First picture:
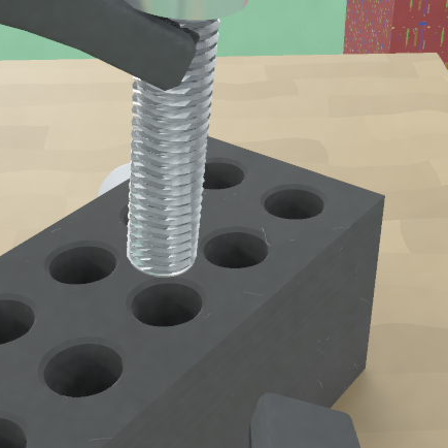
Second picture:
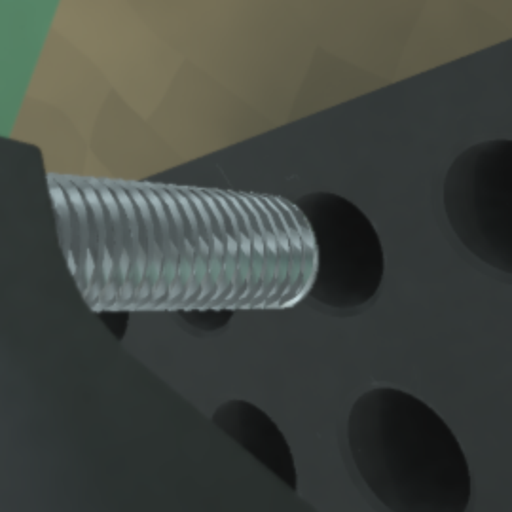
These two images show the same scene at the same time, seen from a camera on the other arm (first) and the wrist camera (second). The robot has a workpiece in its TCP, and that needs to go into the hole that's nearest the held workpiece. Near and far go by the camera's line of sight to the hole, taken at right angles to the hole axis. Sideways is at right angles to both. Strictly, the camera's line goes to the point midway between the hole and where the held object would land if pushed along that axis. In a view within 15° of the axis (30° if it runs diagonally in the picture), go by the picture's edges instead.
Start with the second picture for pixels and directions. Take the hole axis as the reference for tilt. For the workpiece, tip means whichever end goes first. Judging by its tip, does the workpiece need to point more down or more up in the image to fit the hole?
up
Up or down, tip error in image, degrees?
Down 8°
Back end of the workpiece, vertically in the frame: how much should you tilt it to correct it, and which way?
8°, down
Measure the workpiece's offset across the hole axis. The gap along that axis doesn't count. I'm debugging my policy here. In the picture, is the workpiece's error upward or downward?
Upward
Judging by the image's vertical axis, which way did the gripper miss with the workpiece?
Up
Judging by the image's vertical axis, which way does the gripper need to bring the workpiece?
Down
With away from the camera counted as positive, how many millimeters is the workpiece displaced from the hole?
-1.7 mm
